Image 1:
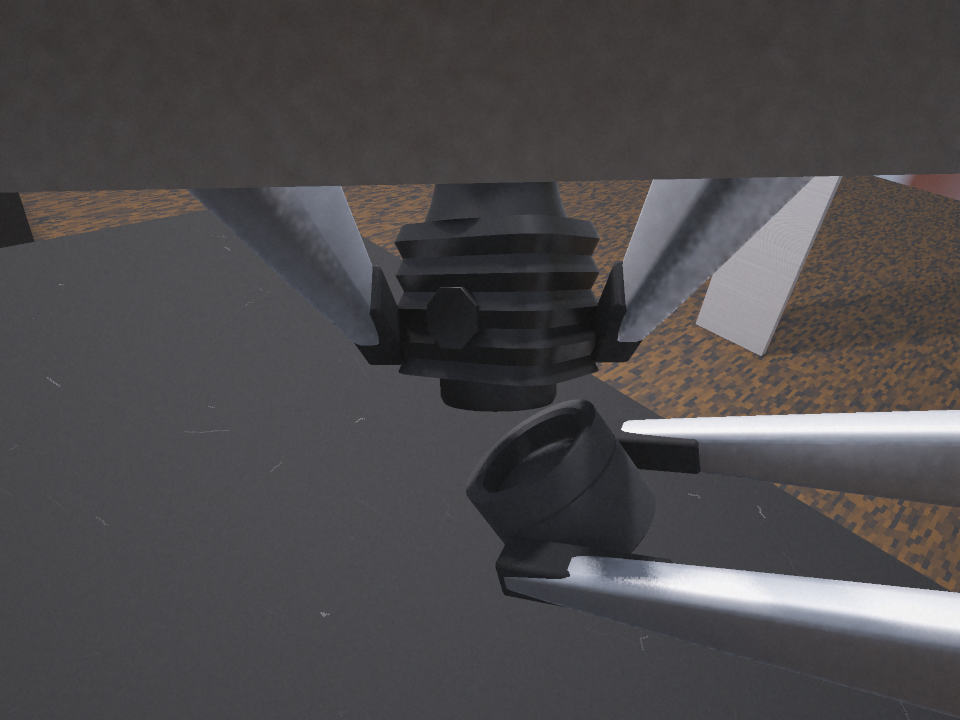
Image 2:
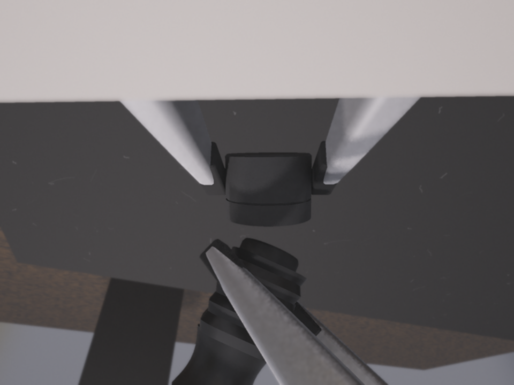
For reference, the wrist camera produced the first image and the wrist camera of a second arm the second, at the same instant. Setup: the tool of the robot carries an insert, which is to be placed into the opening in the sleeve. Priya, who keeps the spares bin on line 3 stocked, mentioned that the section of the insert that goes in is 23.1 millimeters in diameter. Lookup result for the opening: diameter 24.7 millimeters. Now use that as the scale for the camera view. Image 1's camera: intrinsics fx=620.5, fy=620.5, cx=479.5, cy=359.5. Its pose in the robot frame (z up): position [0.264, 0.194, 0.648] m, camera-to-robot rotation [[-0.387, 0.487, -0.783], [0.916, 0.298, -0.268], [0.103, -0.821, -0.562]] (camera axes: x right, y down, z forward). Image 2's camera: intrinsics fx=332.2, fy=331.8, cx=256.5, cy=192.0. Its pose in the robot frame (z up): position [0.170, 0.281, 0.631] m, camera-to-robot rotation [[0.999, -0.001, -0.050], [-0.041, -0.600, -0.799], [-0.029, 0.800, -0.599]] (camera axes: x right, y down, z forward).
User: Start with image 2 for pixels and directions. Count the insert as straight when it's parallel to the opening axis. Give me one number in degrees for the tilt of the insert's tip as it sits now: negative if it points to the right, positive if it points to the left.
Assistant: -22°
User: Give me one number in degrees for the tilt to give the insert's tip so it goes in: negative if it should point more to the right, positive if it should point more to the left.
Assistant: +22°
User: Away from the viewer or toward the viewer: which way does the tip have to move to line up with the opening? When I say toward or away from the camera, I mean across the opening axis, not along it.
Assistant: away
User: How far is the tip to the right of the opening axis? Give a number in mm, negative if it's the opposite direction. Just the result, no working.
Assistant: +1
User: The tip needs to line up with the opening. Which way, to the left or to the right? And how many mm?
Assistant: left, 1 mm
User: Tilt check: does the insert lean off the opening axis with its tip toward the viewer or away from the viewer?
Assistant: away
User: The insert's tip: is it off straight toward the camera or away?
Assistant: Away, by 28°.
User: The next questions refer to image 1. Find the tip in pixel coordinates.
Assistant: [498, 400]
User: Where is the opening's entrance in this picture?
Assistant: [528, 448]
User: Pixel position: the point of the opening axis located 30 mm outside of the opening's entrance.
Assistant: [443, 332]
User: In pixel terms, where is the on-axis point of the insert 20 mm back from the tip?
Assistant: [497, 300]
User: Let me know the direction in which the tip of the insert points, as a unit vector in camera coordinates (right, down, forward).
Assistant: [0.02, 0.99, 0.13]
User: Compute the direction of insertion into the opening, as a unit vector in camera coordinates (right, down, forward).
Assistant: [0.58, 0.79, 0.21]
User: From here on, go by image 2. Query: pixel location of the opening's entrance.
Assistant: [268, 216]
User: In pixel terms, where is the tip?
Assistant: [271, 250]
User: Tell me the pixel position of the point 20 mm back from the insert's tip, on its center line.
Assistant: [250, 300]
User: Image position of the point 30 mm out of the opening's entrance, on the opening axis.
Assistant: [268, 290]
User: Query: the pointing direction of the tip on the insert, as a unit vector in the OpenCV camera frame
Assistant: [0.39, -0.87, 0.29]
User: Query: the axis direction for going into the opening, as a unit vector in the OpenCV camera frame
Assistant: [-0.01, -0.99, -0.14]
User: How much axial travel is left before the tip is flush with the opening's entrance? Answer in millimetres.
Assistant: 13 mm
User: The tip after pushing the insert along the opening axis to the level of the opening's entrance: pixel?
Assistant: [271, 217]
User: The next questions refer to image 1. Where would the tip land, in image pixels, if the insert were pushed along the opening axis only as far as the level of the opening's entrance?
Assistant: [533, 448]
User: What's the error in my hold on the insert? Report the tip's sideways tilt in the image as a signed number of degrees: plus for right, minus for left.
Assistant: -35°
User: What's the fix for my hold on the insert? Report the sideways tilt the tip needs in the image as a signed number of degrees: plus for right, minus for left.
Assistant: 35°
